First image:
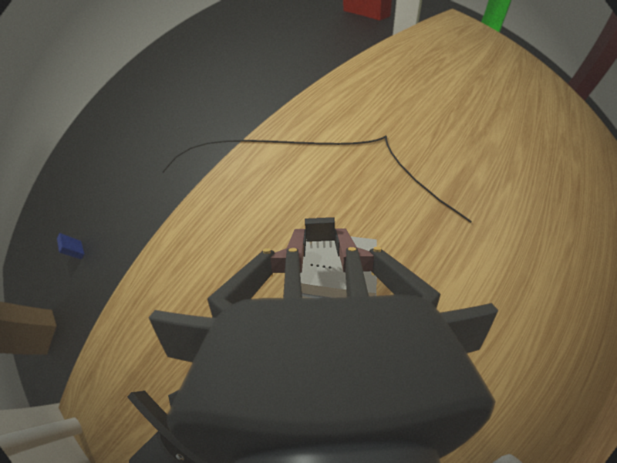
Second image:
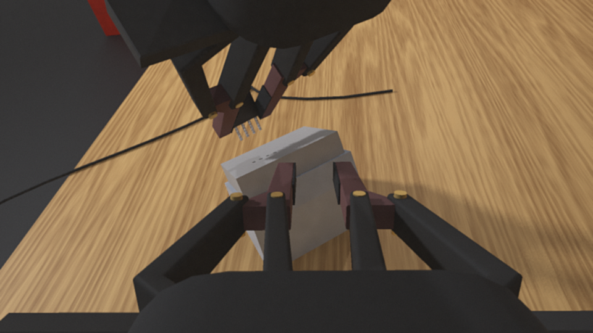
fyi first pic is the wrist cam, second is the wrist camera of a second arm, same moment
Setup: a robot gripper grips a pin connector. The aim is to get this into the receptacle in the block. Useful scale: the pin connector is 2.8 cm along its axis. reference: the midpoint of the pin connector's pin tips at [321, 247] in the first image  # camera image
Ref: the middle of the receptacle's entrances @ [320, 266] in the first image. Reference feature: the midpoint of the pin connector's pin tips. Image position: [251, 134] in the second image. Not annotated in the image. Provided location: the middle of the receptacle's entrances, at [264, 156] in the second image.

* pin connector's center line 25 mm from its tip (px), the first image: [319, 223]
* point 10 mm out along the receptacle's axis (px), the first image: [321, 258]
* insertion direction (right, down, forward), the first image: [0.03, 0.71, 0.70]
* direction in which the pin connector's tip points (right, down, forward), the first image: [0.07, 0.72, 0.69]
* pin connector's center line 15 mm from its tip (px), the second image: [241, 114]
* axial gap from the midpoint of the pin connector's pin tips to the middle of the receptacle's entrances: 16 mm
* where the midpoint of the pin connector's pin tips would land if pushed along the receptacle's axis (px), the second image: [260, 156]
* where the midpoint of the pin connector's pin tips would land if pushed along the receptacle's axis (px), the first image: [320, 259]
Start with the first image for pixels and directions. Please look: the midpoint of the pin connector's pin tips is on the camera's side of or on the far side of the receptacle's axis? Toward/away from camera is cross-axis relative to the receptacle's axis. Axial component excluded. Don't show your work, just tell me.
far side
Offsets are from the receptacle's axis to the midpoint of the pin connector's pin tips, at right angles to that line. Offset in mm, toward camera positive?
-7 mm
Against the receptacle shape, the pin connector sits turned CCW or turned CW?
CCW
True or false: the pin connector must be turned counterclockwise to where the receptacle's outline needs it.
False
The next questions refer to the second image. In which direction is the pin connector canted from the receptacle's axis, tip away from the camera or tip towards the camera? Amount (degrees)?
away, 1°
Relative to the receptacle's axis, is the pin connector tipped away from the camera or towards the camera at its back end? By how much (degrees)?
towards, 1°
